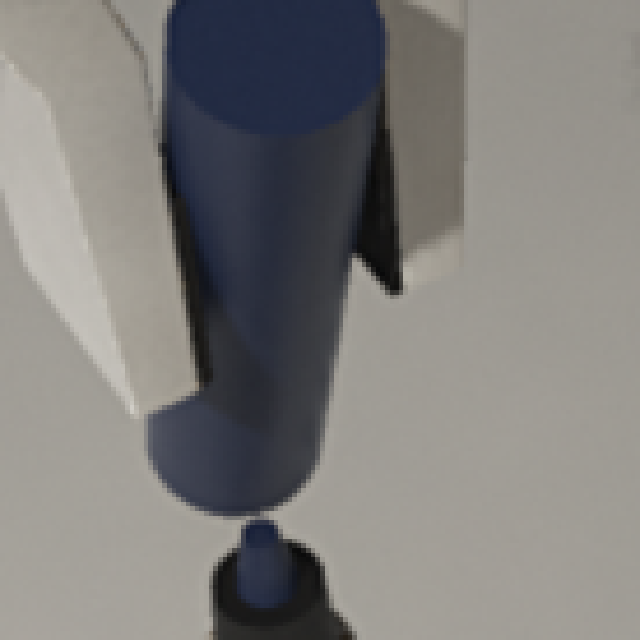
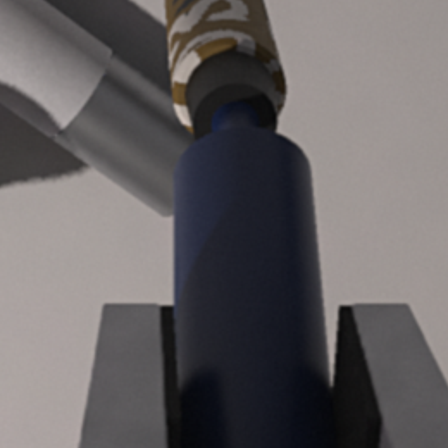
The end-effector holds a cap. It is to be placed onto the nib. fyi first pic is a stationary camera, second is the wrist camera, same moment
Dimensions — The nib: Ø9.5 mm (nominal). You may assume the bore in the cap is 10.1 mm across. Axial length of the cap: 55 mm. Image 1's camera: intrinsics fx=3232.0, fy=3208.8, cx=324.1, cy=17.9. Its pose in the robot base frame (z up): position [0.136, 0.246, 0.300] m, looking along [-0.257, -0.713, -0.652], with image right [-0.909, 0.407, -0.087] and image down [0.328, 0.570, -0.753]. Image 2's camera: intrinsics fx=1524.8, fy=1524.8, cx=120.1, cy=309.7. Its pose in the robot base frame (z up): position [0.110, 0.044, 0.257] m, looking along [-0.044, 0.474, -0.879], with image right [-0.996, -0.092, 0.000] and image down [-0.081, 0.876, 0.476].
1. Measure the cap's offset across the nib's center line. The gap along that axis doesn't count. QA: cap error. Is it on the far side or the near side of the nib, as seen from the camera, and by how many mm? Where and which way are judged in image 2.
Near side, 1 mm
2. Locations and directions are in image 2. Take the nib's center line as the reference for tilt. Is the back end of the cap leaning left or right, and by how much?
Left, 4.9°
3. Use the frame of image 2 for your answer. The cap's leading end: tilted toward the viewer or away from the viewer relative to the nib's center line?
Toward
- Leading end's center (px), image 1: (234, 436)
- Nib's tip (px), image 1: (259, 532)
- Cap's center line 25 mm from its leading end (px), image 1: (250, 277)
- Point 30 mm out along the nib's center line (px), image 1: (214, 239)
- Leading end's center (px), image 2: (242, 176)
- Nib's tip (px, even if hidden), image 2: (239, 145)
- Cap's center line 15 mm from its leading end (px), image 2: (248, 300)
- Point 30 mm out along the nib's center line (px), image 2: (265, 290)
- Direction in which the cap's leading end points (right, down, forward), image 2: [0.02, -0.75, 0.67]
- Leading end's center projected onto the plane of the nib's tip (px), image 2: (234, 136)
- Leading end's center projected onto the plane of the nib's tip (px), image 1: (248, 526)
